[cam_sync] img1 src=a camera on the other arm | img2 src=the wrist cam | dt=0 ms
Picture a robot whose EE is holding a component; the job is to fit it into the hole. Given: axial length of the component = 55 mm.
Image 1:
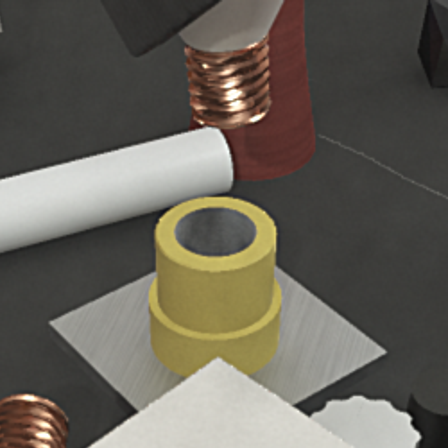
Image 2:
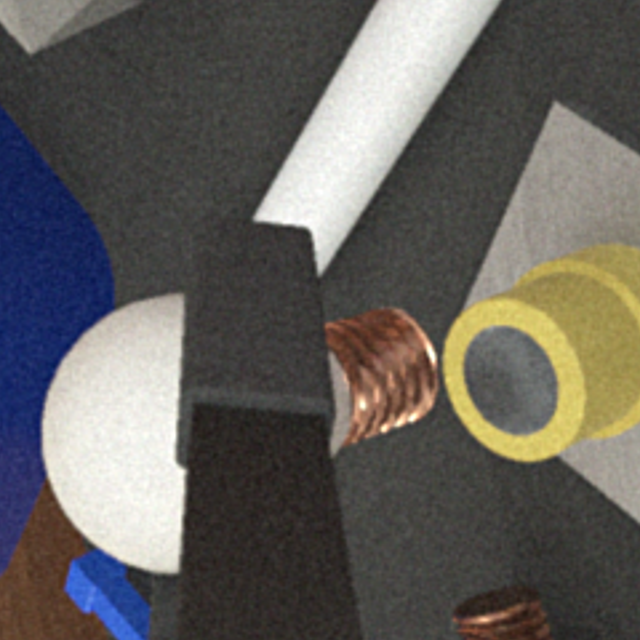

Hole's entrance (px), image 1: [215, 231]
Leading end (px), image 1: [230, 110]
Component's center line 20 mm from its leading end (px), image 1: [224, 17]
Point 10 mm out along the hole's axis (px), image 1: [215, 193]
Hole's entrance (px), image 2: [509, 380]
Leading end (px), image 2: [399, 363]
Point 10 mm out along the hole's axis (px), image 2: [469, 399]
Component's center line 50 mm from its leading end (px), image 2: [98, 460]
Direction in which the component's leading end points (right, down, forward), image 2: [0.80, -0.23, 0.56]
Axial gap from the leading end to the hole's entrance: 24.1 mm
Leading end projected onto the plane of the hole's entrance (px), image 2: [502, 321]
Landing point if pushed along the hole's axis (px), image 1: [228, 206]

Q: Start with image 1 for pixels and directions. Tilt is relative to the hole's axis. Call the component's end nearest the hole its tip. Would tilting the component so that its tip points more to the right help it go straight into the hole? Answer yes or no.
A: no

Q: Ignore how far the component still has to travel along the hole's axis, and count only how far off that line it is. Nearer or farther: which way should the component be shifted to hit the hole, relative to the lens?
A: Nearer

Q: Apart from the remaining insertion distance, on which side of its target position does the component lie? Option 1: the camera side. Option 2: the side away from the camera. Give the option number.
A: 2

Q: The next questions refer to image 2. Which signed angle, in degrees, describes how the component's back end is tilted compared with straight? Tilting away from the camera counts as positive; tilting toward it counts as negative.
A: +4.2°
